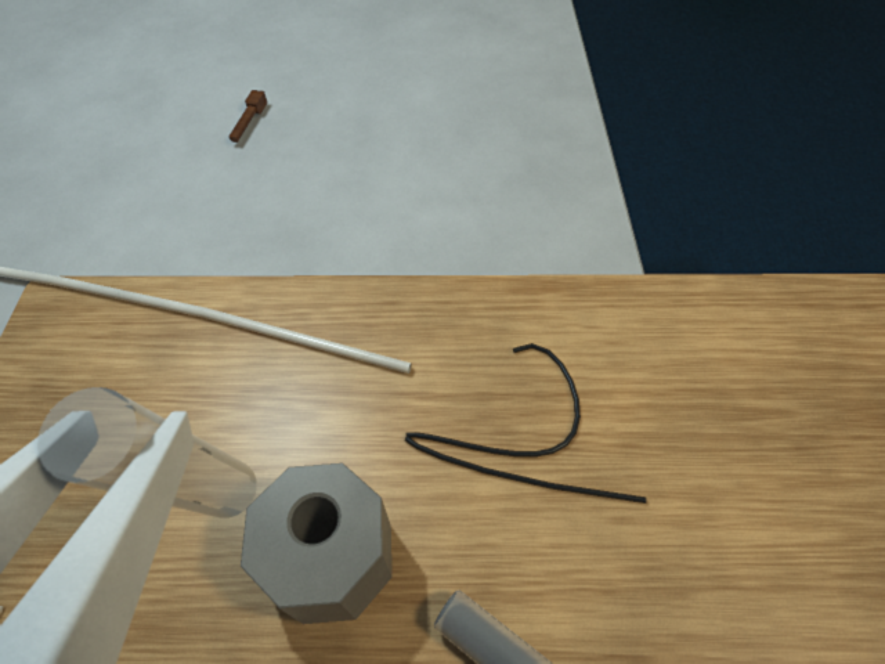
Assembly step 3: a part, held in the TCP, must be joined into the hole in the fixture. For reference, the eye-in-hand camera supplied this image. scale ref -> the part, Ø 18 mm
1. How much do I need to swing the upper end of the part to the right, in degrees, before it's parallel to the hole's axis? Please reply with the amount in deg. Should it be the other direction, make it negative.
-2

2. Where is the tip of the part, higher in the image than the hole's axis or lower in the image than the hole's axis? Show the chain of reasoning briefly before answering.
Tip at (228, 488), hole at (314, 518)
Gap along the axis ≈ 55.3 mm
Pushed straight in, it lands at (274, 535)
Its miss has a component of 16.6 px toward the bottom of the picture
Scale that way ≈ 2.59 px/mm
Offset = 16.6 / 2.59 = 6.4 mm
So: lower

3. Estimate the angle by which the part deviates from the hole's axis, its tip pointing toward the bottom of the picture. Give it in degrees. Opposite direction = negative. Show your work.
Tip at (228, 488)
50 mm back along its center line: (161, 462)
If it were straight, that would be at (164, 421)
The difference has a component of 41.2 px toward the bottom of the picture
At about 4.01 px/mm, that's 41.2 / 4.01 = 10.3 mm
Its upper end leans asin(10.3 / 50) = 12° that way, so its tip points toward the top of the picture
So: -12

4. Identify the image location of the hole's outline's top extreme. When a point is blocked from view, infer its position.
(316, 495)

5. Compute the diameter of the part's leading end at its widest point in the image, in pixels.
55 px

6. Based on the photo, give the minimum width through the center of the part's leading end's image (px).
48 px

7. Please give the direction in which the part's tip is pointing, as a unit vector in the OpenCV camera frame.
[-0.01, 0.37, 0.93]

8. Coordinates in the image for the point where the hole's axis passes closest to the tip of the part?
(279, 468)
